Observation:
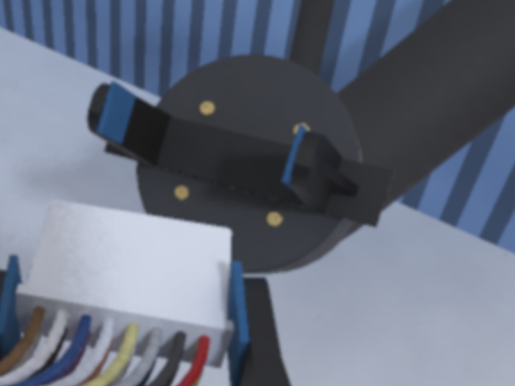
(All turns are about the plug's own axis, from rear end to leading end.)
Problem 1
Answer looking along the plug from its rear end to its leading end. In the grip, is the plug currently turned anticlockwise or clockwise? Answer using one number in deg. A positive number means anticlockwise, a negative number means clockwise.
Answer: -6
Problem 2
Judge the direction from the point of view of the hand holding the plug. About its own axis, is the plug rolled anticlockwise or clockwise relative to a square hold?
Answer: clockwise
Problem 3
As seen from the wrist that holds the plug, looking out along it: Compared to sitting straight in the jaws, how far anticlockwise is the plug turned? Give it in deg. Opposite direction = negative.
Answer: -6
